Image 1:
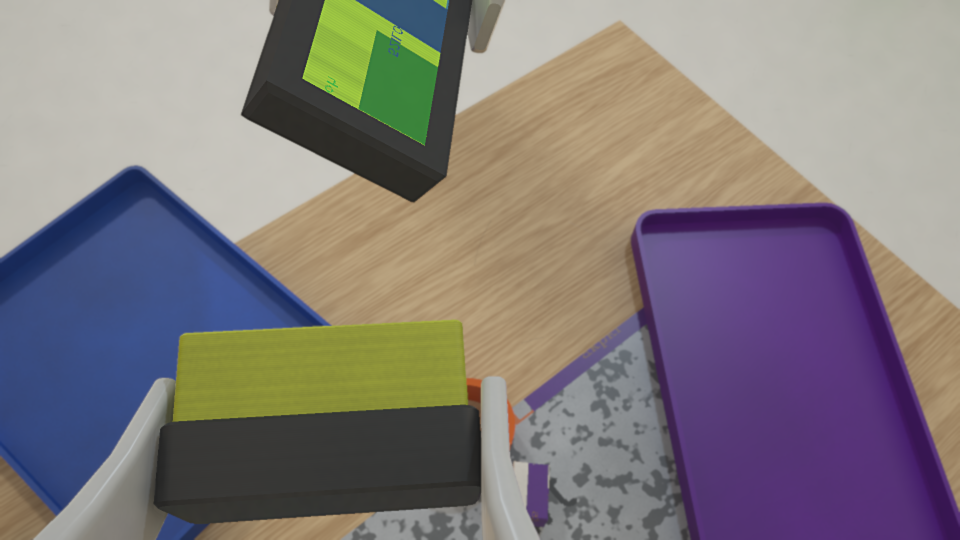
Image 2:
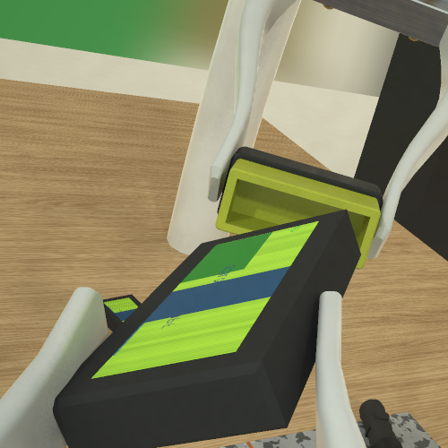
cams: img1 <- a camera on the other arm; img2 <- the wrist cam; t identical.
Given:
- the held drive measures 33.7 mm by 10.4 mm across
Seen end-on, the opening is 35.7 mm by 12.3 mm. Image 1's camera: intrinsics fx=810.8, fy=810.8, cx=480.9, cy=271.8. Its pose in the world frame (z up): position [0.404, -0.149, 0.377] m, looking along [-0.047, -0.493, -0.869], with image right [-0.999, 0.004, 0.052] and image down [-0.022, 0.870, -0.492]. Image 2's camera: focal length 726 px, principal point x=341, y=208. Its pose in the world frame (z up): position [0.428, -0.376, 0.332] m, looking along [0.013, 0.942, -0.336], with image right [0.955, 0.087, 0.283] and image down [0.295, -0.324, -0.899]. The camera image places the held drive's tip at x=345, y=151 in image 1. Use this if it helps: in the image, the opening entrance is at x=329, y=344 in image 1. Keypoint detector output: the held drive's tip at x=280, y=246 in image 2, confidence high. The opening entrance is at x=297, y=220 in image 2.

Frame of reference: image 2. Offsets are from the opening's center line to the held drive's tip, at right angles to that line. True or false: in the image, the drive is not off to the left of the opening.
False
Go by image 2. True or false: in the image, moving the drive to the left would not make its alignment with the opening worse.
False
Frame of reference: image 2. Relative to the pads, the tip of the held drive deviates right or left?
right
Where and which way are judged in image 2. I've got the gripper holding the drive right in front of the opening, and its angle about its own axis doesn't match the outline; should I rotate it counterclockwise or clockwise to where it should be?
Rotate it 34° clockwise.
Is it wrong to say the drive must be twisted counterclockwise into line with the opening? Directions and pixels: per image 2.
Yes
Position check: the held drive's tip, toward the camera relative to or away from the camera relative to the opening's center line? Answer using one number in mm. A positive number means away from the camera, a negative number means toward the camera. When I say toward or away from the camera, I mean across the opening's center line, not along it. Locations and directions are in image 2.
-3
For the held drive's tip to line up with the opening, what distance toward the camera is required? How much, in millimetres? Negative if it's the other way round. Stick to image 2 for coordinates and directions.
-3
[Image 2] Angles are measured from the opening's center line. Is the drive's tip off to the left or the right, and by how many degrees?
The right, 11°
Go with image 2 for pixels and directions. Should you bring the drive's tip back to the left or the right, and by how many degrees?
The left, 11°
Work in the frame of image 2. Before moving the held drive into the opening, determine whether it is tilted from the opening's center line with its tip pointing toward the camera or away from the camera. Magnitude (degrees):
7° toward
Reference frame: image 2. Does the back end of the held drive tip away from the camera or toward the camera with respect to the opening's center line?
away
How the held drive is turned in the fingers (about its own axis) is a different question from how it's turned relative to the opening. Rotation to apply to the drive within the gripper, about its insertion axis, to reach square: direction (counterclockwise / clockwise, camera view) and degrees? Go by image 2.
clockwise, 18°
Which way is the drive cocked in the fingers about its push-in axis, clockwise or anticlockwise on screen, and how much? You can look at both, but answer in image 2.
anticlockwise, 18°
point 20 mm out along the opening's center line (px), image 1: x=329, y=228
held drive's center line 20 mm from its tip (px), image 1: x=365, y=66
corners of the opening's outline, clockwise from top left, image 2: x=237, y=178, x=370, y=217, x=356, y=260, x=225, y=223
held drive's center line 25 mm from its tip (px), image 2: x=244, y=298
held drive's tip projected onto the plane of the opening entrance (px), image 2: x=289, y=207
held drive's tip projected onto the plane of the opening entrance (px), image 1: x=346, y=337
